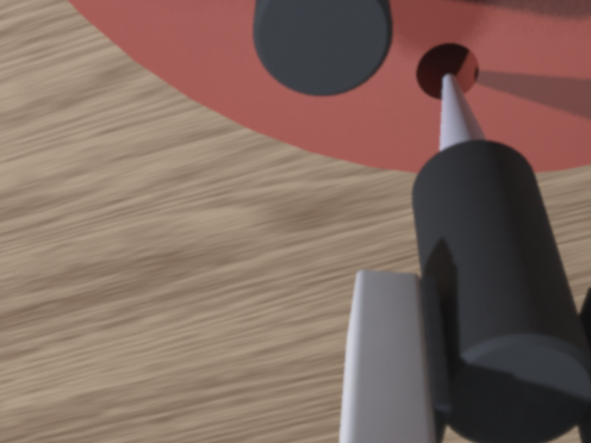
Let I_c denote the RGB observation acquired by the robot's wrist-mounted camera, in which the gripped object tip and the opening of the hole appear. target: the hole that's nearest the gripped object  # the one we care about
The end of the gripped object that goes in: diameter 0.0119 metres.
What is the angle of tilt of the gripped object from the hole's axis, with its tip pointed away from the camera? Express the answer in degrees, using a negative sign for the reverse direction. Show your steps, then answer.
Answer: If it were straight, the gripped object would be seen about 28° from end-on
It's seen about 27° from end-on
Its back end leans 28 - 27 = 1° toward the camera, so its tip points away from the camera
So: 1

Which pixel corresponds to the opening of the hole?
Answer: [447, 71]

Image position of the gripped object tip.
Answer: [449, 79]

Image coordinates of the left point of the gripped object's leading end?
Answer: [443, 81]

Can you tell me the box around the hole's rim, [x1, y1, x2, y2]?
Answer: [415, 42, 478, 100]

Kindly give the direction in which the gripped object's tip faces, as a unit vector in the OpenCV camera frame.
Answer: [0.04, -0.61, 0.79]

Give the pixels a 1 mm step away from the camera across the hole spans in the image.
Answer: 4.5

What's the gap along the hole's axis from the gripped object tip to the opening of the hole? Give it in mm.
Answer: 3.9 mm

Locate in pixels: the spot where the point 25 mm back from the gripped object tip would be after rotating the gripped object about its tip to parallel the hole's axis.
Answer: [463, 143]

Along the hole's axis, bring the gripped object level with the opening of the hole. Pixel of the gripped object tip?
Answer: [447, 71]

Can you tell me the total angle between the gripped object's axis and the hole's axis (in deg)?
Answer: 0
